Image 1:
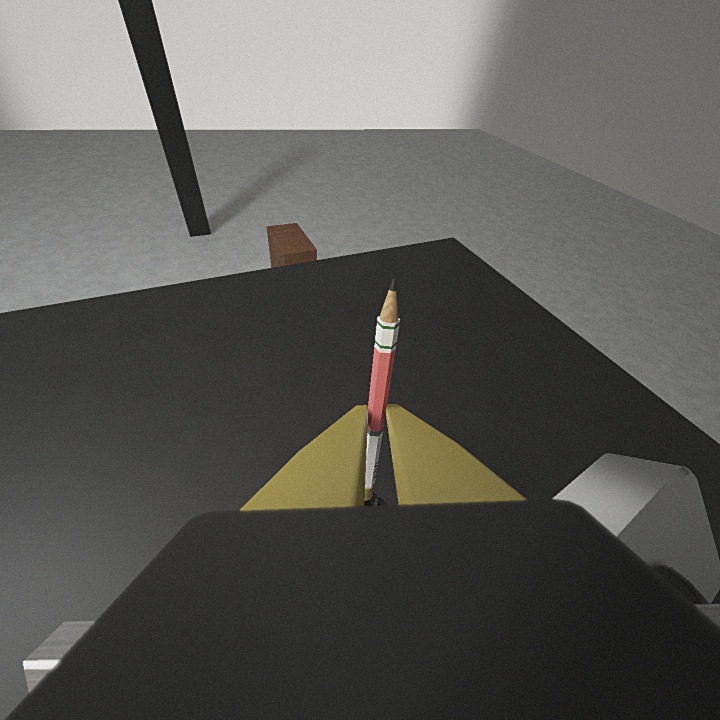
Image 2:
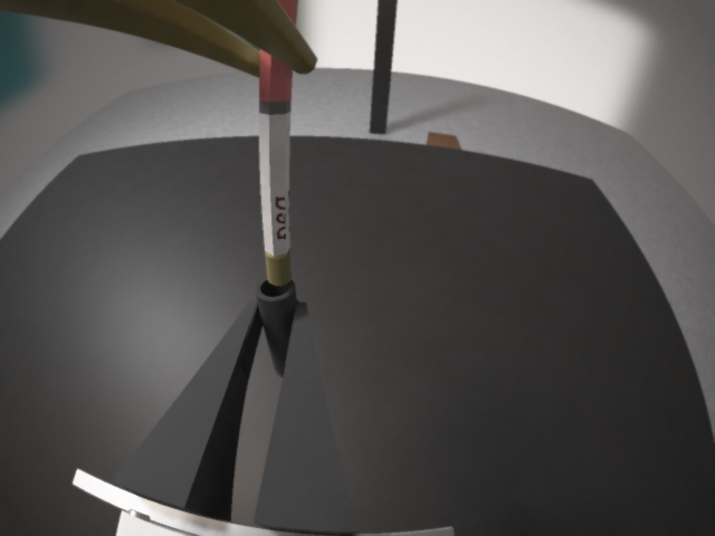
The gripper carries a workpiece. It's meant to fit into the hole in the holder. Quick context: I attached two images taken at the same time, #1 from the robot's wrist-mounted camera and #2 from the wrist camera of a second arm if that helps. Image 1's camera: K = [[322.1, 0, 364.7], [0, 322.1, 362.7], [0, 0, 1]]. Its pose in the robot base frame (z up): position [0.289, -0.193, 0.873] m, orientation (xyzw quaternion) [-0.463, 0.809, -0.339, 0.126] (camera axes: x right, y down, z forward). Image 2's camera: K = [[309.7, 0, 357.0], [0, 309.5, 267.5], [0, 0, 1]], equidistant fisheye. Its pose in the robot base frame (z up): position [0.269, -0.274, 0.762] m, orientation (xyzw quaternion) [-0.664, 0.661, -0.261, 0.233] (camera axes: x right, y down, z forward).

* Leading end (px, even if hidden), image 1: [365, 494]
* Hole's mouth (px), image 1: [366, 500]
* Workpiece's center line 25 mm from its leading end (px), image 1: [369, 469]
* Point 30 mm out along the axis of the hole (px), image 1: [365, 470]
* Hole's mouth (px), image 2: [274, 286]
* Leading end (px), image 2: [279, 279]
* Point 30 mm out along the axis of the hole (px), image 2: [263, 209]
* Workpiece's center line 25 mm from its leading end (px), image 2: [276, 218]
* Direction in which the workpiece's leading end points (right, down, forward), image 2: [-0.11, 0.78, 0.62]
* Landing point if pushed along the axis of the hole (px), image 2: [280, 282]
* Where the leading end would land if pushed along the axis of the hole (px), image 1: [365, 495]

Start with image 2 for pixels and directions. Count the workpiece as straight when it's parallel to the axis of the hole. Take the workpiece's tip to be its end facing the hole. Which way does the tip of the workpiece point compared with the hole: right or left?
Left

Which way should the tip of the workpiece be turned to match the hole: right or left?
Right

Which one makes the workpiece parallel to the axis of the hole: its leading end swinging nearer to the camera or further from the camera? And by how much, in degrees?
4° nearer

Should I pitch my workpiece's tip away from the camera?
No.

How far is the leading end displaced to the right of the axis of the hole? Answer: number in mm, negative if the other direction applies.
+2.1

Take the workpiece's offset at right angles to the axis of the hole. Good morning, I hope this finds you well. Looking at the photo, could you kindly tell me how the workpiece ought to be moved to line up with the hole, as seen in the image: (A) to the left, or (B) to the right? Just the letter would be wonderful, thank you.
A

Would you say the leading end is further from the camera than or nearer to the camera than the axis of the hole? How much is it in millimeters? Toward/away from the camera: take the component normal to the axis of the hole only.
1.9 mm further

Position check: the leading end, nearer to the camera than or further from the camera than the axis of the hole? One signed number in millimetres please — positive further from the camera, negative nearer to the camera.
+1.9
